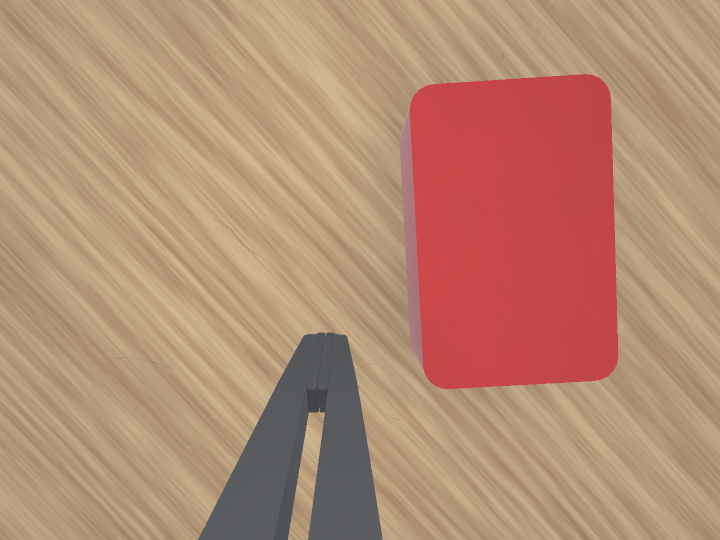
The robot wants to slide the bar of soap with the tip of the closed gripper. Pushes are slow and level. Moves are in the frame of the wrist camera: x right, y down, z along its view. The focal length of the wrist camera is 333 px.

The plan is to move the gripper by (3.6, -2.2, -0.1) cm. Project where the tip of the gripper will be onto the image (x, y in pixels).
(452, 267)

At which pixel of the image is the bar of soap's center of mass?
(497, 237)

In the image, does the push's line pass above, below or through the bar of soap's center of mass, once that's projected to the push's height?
Through it

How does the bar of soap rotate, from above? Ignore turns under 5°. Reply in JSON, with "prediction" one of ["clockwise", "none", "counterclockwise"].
{"prediction": "none"}

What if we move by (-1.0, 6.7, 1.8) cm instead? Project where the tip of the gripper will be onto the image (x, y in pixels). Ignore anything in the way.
(301, 529)

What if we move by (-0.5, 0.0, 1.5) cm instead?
(315, 333)
